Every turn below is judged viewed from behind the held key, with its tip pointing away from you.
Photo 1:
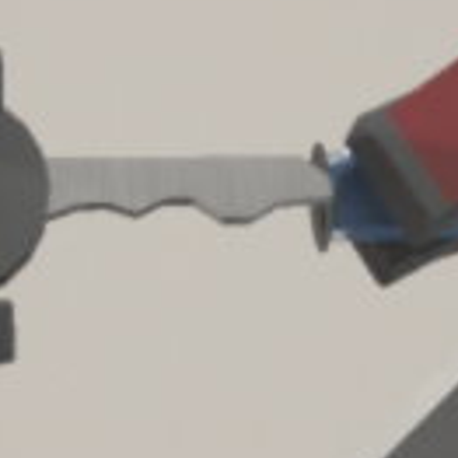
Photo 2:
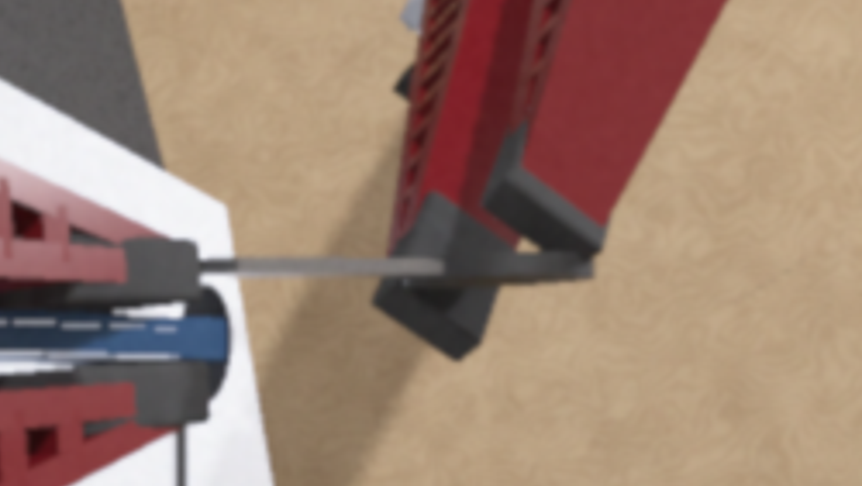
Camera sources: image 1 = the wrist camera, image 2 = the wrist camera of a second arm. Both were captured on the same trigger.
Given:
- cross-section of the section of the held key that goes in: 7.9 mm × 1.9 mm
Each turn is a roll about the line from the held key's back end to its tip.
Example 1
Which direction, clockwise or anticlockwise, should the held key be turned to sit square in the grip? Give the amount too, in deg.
24 degrees clockwise
